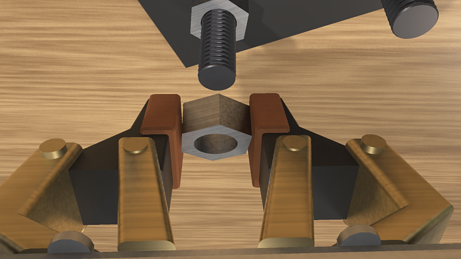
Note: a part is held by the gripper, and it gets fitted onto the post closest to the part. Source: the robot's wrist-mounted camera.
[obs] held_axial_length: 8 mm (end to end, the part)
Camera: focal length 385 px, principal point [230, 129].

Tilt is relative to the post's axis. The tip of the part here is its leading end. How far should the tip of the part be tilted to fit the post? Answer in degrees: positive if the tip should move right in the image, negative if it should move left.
+2°
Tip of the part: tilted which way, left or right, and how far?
2° to the left
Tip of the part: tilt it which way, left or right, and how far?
2° to the right
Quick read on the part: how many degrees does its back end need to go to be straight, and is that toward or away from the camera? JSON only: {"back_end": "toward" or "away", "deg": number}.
{"back_end": "toward", "deg": 6}
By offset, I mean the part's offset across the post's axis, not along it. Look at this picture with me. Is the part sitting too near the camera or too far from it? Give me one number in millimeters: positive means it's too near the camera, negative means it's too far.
-2.9 mm
